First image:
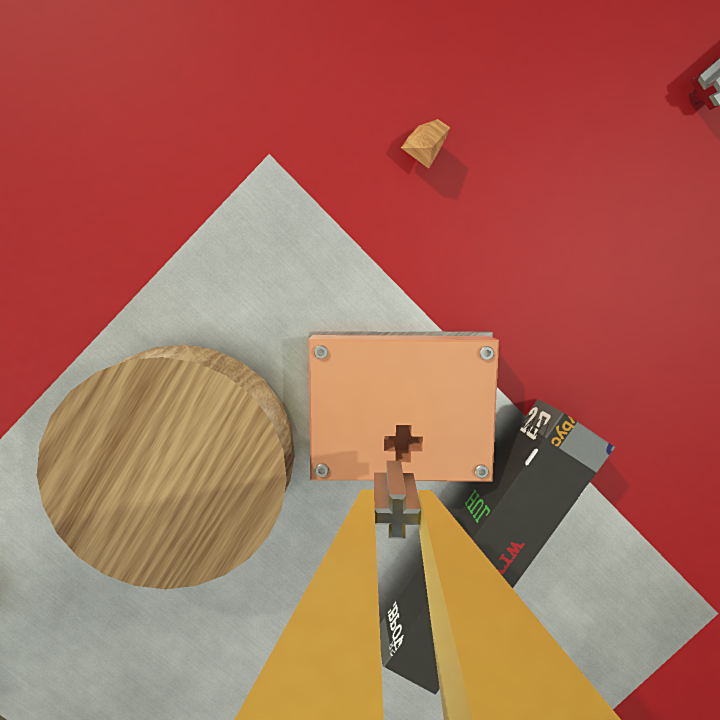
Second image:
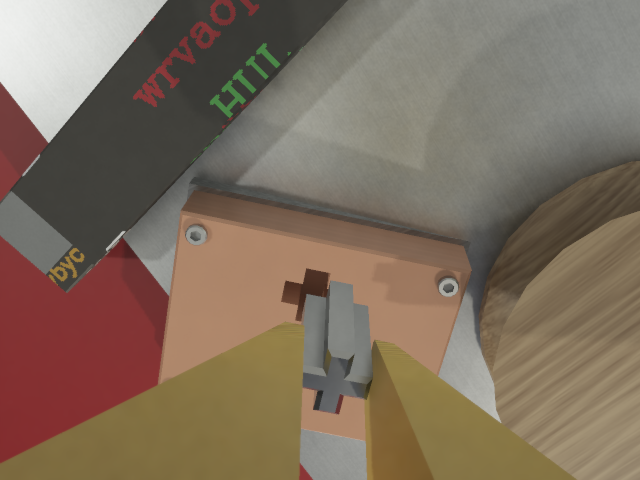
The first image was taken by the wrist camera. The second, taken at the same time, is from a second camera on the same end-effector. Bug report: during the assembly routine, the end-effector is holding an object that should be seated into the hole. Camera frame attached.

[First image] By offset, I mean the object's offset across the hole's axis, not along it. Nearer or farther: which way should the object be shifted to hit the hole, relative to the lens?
Nearer
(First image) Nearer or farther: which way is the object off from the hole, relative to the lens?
Farther
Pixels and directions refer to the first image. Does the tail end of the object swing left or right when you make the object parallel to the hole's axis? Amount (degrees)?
1 degree right
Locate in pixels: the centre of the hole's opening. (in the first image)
(403, 443)
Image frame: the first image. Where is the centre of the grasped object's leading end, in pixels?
(393, 478)
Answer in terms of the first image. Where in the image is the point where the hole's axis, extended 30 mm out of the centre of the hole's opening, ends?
(409, 468)
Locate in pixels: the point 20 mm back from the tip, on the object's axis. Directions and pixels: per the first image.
(395, 499)
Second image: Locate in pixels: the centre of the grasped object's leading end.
(335, 307)
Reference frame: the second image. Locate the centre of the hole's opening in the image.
(312, 297)
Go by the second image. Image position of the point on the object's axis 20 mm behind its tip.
(334, 349)
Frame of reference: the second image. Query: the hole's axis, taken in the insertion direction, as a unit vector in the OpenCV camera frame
[0.05, -0.39, 0.92]
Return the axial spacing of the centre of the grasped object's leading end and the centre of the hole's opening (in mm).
19.1
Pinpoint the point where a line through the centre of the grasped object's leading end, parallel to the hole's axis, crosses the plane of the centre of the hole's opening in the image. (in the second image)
(337, 275)
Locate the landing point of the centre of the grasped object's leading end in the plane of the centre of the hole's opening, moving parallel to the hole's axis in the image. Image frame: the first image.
(390, 461)
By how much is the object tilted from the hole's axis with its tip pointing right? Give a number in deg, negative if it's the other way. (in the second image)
-1
